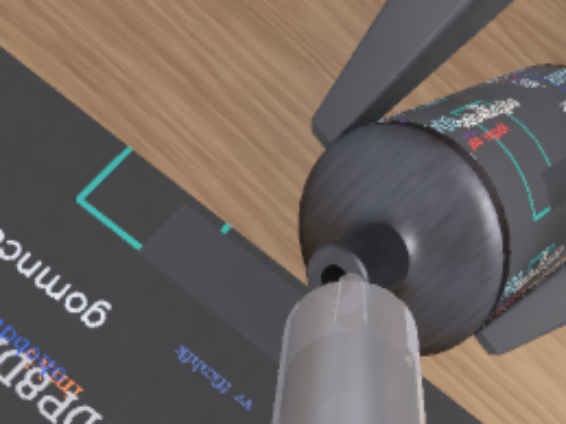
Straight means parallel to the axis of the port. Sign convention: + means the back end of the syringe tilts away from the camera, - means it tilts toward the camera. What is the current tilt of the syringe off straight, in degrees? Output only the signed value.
-22

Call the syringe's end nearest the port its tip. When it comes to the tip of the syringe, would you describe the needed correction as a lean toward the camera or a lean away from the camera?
Toward

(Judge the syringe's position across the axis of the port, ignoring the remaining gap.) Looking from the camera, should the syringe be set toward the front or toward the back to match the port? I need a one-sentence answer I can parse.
It should be set toward the back.

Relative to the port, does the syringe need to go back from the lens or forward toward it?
Back from the lens, 5.3 mm.

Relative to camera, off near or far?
Near

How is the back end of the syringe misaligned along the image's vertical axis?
Tilted down

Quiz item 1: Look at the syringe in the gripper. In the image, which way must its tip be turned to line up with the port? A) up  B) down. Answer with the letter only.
B
